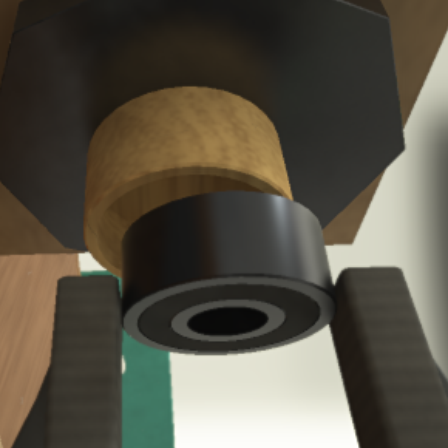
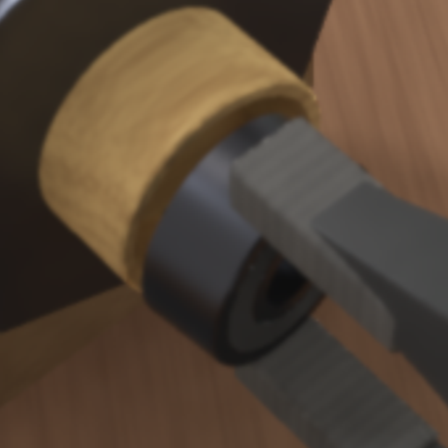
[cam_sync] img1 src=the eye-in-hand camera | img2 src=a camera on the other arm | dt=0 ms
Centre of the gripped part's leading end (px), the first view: [219, 246]
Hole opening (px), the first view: [189, 237]
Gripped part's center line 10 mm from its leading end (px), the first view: [226, 310]
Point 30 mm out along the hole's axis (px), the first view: [205, 430]
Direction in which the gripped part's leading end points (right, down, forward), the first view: [-0.02, -0.85, 0.53]
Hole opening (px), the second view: [224, 192]
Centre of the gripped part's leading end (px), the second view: [224, 216]
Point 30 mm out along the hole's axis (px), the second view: [392, 343]
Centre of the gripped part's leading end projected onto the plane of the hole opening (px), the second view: [197, 191]
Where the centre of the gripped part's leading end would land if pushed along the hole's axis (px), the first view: [216, 219]
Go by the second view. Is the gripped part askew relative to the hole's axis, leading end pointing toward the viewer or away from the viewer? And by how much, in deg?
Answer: 3 degrees toward
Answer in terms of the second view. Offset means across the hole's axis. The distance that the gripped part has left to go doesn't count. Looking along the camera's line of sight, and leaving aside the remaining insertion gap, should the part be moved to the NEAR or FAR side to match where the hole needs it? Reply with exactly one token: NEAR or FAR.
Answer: FAR
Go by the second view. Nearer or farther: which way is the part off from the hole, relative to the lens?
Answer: Nearer
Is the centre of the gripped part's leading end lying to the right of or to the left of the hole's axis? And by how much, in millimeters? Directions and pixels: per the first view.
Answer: 4 mm right
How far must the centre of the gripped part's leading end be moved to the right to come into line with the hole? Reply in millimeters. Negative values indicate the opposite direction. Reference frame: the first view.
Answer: -4
